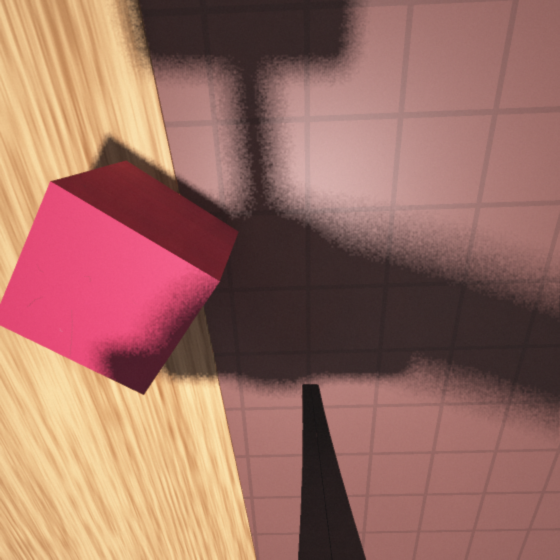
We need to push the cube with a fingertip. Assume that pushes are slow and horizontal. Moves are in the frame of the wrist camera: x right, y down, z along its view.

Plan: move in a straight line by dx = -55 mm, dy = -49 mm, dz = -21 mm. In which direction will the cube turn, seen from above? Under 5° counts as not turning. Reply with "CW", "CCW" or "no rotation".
no rotation

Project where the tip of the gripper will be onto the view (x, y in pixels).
(164, 271)

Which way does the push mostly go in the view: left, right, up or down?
left

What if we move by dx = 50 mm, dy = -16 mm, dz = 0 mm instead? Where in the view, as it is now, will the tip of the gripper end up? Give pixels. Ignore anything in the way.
(428, 349)

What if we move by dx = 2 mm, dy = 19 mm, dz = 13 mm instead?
(312, 421)

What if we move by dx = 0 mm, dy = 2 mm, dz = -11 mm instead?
(312, 400)
